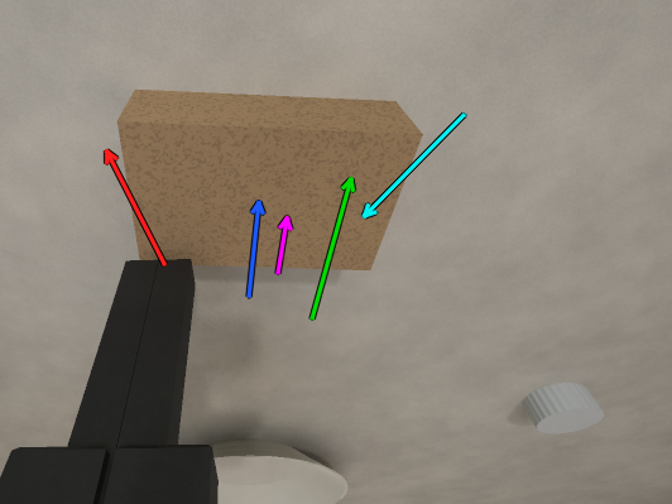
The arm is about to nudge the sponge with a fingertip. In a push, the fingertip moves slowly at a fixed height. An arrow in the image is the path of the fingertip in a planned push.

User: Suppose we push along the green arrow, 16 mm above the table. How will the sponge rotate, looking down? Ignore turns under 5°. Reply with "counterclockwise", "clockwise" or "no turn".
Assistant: counterclockwise
